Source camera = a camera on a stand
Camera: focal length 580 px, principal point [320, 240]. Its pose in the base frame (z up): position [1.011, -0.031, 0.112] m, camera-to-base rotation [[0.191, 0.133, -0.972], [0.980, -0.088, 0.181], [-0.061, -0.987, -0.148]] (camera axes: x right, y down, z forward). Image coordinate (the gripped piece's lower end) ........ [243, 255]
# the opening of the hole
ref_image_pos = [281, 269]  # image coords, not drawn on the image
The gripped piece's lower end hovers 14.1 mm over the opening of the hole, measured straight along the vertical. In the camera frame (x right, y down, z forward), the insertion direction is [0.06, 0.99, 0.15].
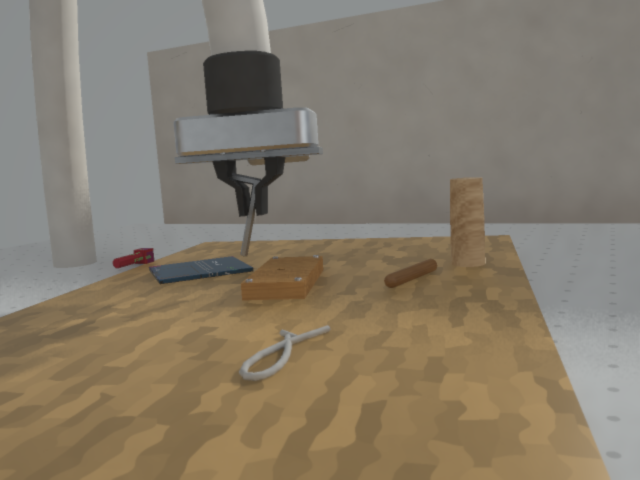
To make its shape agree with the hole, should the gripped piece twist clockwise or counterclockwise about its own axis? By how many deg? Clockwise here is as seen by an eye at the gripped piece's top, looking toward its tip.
Hard to tell from this view: probably between 14.0° clockwise and 47.0° counterclockwise. I'd look again from closer, or from another side.
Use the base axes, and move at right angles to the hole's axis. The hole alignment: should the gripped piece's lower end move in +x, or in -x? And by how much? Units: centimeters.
Hard to tell from this view: probably between 0.40 cm -x and 1.30 cm +x. A closer look or another angle would help.
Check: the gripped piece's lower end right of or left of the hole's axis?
Left
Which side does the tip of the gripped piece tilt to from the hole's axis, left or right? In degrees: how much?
Left, 14.3°
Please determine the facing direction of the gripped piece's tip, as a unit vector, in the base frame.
[-0.08, -0.24, -0.97]
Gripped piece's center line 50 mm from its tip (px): [253, 199]
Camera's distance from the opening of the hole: 51.1 cm
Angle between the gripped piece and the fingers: 15.3°
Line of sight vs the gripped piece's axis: 77.1°
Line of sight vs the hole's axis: 78.9°
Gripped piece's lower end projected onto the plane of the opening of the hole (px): [245, 271]
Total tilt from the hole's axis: 14.7°
